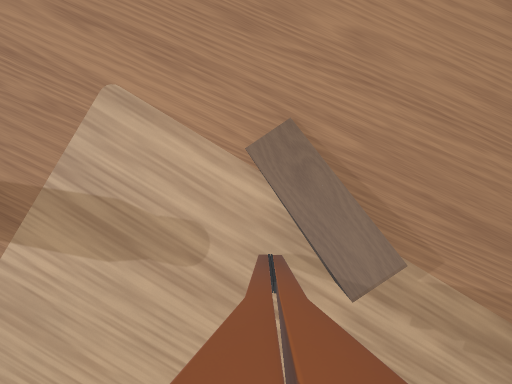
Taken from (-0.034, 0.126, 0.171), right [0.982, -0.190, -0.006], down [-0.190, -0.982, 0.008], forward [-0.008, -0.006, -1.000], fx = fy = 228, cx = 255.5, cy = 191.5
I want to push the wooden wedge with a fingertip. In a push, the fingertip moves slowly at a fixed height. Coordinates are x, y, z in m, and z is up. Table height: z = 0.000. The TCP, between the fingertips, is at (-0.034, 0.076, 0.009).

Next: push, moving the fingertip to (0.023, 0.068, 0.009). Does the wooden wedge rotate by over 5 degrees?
Yes
